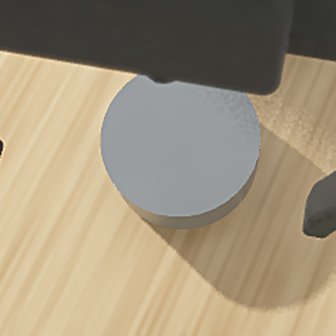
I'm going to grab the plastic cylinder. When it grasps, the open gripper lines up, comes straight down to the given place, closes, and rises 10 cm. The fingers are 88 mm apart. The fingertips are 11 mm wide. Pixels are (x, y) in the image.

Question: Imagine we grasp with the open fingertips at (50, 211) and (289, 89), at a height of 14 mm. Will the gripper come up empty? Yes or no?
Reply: No
